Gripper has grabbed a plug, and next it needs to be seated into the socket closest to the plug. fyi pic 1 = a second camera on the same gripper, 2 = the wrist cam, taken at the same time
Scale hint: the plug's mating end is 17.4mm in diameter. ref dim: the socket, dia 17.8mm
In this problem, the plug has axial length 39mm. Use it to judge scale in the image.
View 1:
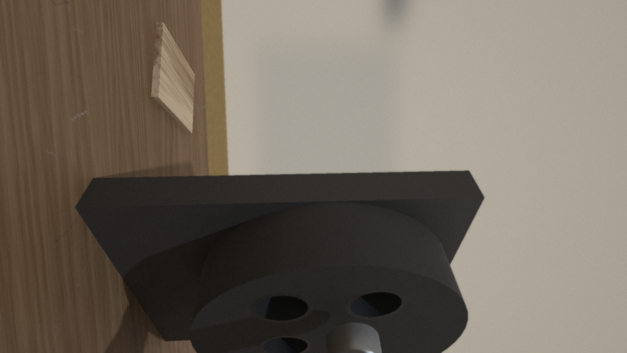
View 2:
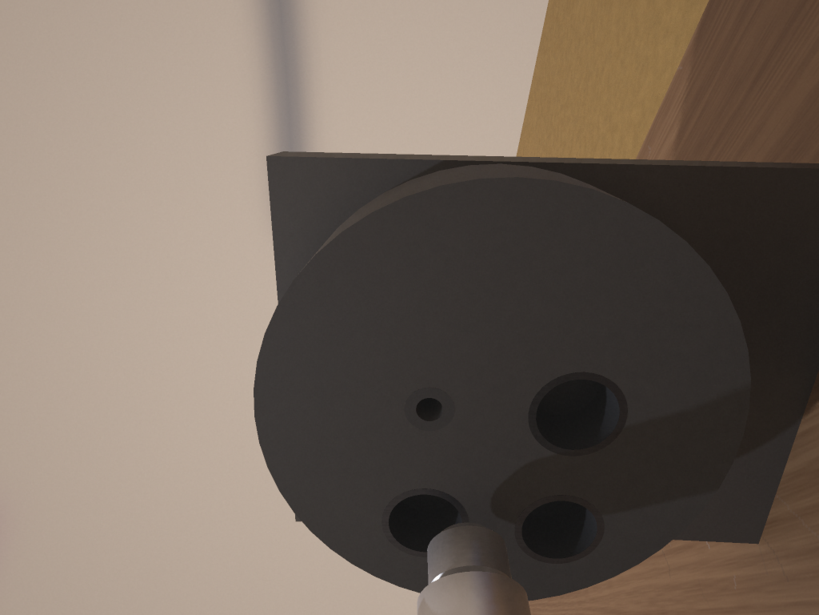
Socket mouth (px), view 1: (375, 304)
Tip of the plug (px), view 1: (351, 331)
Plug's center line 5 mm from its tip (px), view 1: (352, 346)
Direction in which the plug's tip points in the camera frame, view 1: [0.00, -0.53, 0.85]
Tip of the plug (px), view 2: (465, 539)
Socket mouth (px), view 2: (425, 523)
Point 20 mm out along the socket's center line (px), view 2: (423, 597)
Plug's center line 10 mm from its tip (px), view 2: (470, 583)
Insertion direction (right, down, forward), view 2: [0.05, -0.36, 0.93]
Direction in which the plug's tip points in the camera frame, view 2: [0.00, -0.53, 0.85]
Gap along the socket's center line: 7.4 mm
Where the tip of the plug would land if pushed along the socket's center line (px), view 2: (463, 515)
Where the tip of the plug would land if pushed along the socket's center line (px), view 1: (348, 310)
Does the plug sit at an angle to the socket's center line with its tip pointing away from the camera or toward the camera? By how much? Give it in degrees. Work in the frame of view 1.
Away, 11.1 degrees
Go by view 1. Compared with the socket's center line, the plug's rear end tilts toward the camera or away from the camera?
Toward
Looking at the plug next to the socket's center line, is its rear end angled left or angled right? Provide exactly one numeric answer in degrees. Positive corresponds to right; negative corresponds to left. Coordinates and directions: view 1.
-0.8
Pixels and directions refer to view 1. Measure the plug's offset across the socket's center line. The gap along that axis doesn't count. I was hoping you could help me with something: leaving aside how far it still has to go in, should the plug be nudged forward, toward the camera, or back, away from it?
forward
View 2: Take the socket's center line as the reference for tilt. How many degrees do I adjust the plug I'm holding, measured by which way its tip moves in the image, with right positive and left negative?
2.2°
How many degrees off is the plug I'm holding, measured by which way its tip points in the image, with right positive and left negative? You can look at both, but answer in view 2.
-2.2°
